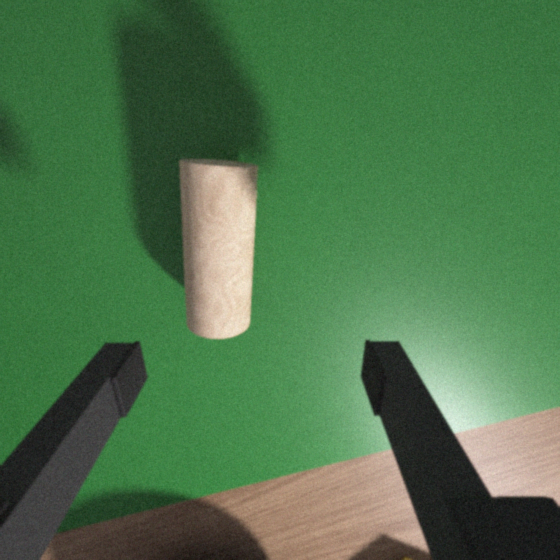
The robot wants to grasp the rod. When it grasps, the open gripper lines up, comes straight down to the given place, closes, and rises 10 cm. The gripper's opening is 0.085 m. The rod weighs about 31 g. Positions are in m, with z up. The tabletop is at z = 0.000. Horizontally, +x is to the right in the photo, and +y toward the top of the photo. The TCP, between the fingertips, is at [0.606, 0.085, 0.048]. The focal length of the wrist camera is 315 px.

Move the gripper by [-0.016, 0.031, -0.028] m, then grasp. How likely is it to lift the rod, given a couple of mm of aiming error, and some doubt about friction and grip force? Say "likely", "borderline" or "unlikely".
borderline
